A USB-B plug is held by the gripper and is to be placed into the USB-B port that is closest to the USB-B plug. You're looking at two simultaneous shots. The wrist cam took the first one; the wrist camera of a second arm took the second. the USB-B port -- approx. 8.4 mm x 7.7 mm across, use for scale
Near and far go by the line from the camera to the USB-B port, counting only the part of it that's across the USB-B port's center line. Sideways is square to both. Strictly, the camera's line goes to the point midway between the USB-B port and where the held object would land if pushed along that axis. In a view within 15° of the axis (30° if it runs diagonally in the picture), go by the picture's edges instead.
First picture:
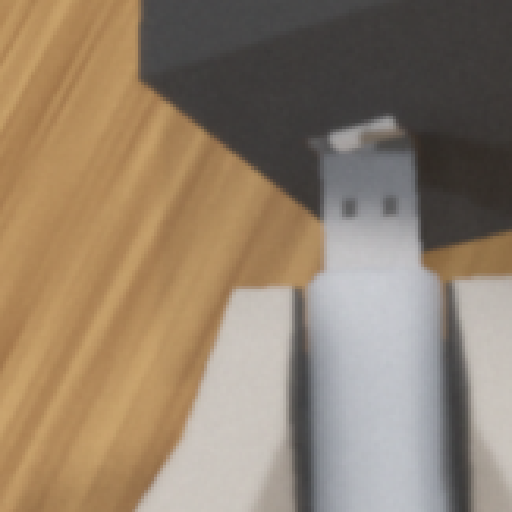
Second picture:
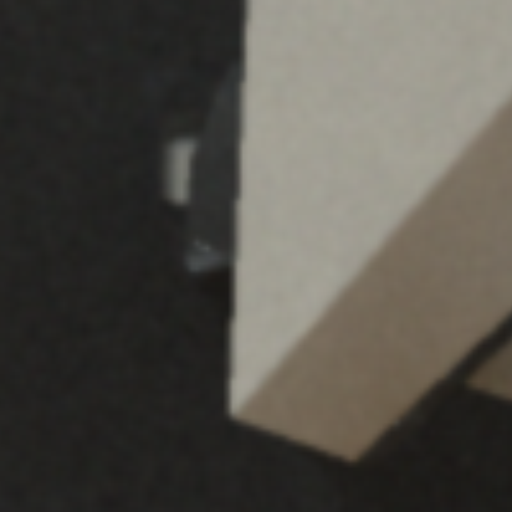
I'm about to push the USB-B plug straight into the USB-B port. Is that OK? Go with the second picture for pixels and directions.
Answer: No. Roll the USB-B plug 25.4° counterclockwise, as seen from its back end. Then slide it straight in.
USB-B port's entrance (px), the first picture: (366, 146)
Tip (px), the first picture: (368, 168)
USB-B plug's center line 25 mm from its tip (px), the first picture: (380, 438)
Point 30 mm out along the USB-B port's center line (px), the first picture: (384, 473)
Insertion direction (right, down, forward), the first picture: [-0.04, -0.85, 0.53]
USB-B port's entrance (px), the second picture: (259, 170)
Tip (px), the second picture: (280, 177)
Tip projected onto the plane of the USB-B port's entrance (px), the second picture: (258, 171)
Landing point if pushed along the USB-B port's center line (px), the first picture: (366, 146)
